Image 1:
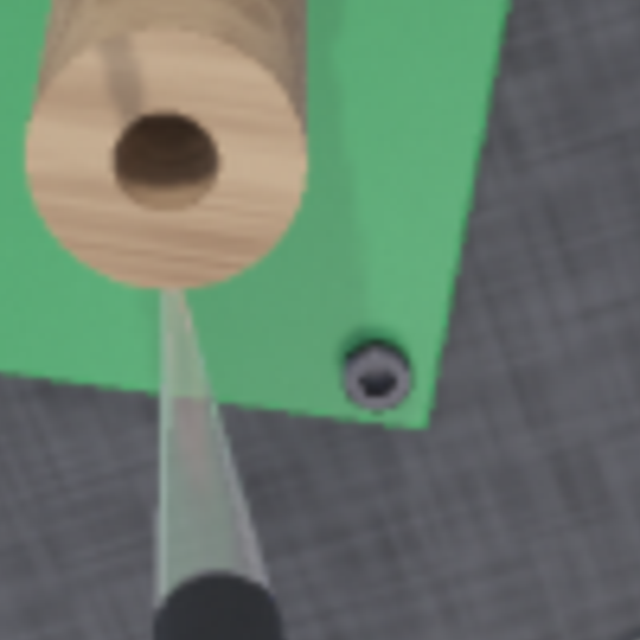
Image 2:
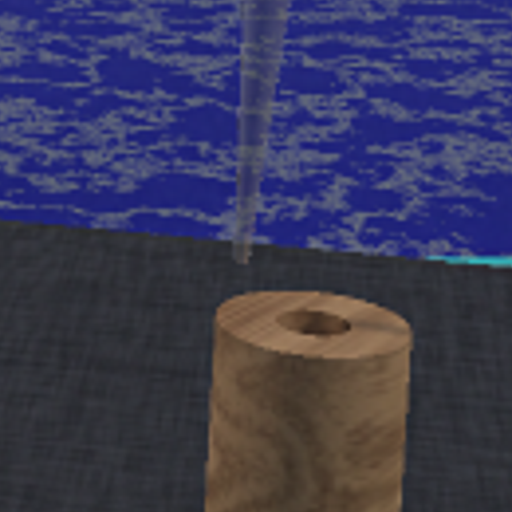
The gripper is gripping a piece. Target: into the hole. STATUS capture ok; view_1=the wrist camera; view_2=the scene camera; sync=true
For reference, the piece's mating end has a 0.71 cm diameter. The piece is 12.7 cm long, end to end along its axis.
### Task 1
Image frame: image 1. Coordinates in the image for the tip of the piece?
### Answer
x=173, y=295
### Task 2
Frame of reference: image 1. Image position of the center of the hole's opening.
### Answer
x=166, y=162
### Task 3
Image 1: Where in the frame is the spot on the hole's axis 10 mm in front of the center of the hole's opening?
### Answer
x=160, y=223
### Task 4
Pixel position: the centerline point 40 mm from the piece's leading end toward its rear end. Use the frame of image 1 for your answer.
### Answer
x=207, y=549
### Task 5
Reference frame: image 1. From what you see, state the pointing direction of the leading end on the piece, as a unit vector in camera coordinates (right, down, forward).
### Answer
[-0.09, -0.50, 0.86]
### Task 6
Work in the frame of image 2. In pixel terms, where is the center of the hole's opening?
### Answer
x=313, y=322
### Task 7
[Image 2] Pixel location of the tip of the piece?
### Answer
x=241, y=261
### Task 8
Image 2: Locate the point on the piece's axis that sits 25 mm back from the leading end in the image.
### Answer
x=263, y=30
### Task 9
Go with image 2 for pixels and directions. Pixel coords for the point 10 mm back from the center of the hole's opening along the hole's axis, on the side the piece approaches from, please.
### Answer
x=318, y=226
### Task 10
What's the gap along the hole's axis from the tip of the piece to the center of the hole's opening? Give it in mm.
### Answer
5.0 mm
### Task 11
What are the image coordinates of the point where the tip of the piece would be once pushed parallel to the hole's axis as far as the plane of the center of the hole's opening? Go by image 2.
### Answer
x=238, y=308
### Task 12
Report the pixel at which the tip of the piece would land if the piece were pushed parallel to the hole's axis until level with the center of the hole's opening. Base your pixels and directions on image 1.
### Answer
x=176, y=264
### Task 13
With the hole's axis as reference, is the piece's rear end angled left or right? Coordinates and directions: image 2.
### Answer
Right
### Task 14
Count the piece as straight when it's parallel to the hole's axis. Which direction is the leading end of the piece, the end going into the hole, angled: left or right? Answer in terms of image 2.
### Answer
left
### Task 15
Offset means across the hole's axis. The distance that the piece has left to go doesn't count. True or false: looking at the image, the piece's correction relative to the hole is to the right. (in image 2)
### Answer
True
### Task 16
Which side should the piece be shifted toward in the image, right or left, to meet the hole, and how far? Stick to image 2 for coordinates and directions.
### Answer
Right, 7.6 mm
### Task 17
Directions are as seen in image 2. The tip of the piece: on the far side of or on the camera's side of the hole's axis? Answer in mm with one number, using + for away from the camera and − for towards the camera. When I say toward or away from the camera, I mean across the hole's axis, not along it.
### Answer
2.0
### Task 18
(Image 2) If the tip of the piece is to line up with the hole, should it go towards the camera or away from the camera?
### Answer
Towards
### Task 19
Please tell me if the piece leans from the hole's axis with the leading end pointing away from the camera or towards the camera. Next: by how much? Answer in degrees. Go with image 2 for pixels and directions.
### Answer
Away, 6 degrees
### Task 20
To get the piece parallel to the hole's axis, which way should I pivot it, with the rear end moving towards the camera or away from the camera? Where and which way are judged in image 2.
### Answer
Away
